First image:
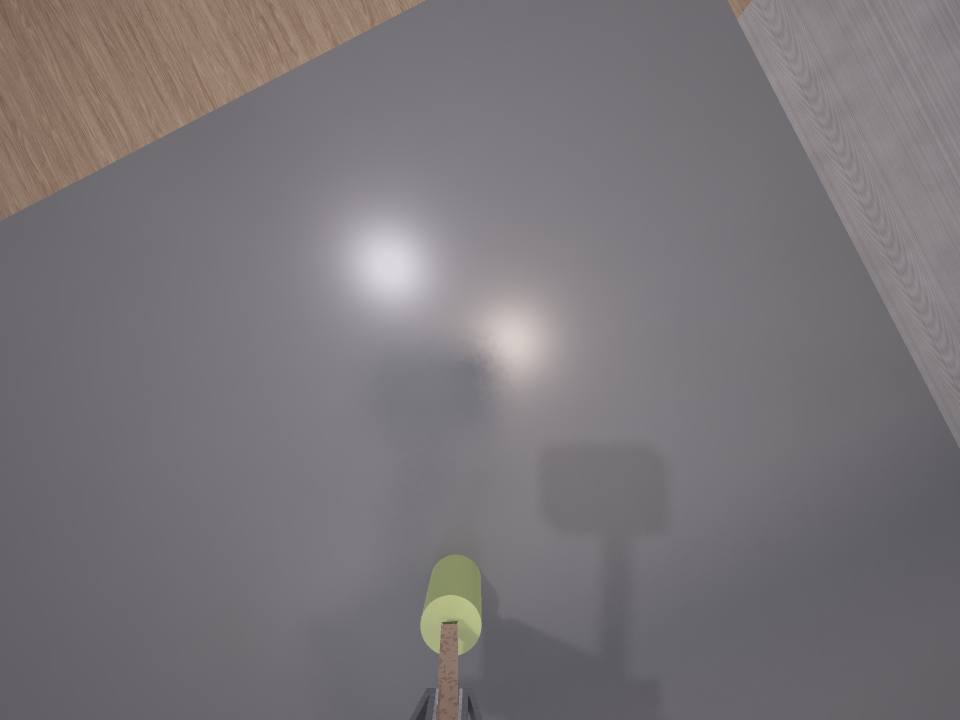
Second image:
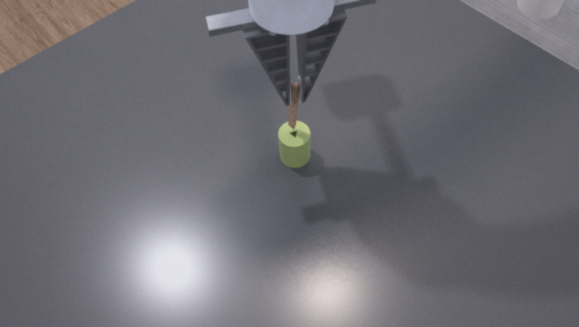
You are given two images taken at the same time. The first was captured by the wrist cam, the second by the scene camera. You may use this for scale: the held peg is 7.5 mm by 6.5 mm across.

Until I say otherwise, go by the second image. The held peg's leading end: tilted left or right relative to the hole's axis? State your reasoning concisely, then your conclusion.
Leading end at [292, 126]
50 mm back along its center line: [295, 88]
If it were straight, that would be at [291, 89]
The difference has a component of 4.1 px right
At about 1.25 px/mm, that's 4.1 / 1.25 = 3.3 mm
Its tail end leans asin(3.3 / 50) = 4° that way, so its leading end points left
So: left
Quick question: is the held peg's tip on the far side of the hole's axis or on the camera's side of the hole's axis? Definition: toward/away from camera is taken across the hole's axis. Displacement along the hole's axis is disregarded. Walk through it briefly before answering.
The second image: leading end at [292, 126], hole at [293, 133]
The first image: leading end at [449, 628], hole at [450, 626]
Let g be the gap along the axis, d the offset away from the second image's camera, and s the offset to the right in the second image
s ≈ -0.7 mm
In the second image it looks 6.9 mm out along the axis: 0.58 g + 0.81 d = 6.9
In the first image it looks 1.0 mm out along the axis: 0.59 g - 0.8 d + 0.09 s = 1.0
Solving: g = 6.8 mm, d = 3.7 mm
So: far side
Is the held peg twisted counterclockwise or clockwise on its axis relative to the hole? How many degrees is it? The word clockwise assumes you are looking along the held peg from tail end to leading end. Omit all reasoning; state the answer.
5° clockwise
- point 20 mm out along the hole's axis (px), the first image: [446, 661]
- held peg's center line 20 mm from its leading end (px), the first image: [448, 665]
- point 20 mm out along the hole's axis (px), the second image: [293, 120]
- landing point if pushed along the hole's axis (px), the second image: [293, 130]
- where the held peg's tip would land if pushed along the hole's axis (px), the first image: [450, 618]
